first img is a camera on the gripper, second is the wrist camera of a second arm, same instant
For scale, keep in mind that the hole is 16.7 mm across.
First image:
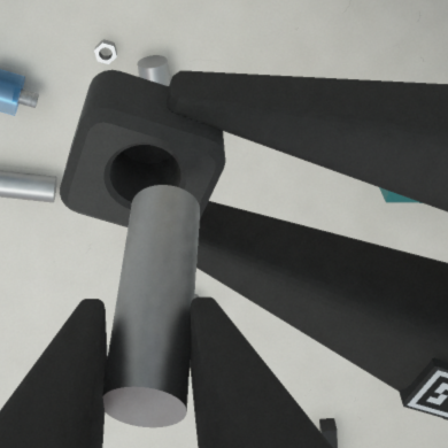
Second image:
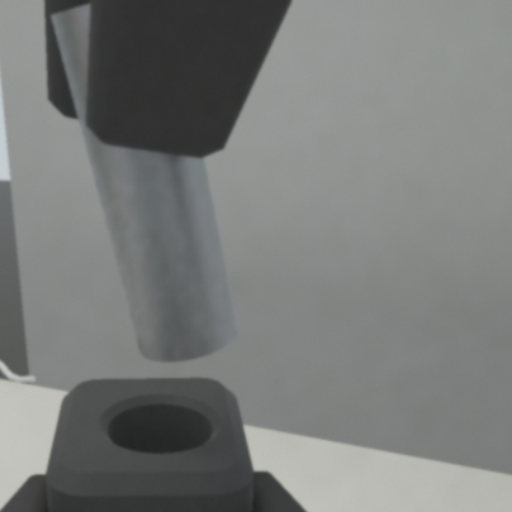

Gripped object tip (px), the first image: (165, 209)
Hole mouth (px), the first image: (145, 178)
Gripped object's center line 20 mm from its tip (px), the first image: (157, 285)
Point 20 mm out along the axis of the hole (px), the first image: (140, 230)
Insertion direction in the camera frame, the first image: [0.07, -0.59, 0.81]
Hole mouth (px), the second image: (159, 421)
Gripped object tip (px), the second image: (188, 338)
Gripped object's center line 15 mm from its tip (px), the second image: (165, 239)
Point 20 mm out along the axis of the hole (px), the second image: (158, 302)
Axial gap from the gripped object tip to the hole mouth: 16 mm
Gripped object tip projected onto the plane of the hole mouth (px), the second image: (187, 434)
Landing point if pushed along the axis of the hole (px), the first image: (167, 169)
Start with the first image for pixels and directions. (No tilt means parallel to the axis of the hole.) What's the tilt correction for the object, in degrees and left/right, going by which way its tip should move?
3° left
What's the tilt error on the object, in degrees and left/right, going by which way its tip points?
3° right
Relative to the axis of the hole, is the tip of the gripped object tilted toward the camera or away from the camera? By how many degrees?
12 degrees toward
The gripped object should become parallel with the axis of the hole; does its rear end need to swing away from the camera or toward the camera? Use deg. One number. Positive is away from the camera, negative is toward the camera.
-12
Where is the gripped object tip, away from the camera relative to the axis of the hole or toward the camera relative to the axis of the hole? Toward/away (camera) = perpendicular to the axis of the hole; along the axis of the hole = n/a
Toward
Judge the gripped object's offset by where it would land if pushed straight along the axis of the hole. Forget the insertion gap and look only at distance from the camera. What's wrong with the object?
Too close to the camera.
